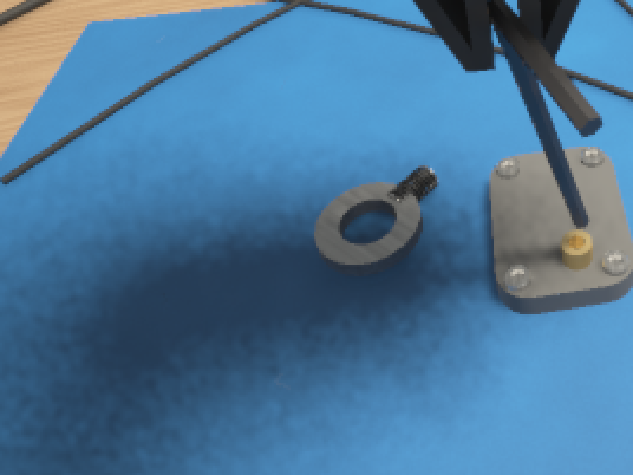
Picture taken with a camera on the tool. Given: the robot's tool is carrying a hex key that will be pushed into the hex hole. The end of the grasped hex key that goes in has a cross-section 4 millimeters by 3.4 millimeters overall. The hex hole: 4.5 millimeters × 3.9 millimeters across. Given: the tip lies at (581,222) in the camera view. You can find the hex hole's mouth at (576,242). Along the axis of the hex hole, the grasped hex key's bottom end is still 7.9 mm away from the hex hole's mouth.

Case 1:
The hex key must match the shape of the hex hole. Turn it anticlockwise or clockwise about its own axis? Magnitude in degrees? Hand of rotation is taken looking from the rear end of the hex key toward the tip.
Can't tell exactly from this view: probably between 28° clockwise and 14° anticlockwise. I'd look again from closer, or from another side.
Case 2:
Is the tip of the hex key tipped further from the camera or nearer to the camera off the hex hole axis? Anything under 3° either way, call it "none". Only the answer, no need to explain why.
further
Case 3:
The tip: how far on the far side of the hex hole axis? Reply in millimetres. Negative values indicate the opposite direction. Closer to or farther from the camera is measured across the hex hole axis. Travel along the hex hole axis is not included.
-0.4
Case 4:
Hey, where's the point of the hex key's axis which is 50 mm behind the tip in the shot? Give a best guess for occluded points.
(537,108)
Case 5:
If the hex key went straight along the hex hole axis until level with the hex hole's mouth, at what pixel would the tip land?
(582,243)
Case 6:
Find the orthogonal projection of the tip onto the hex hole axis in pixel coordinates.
(575,221)
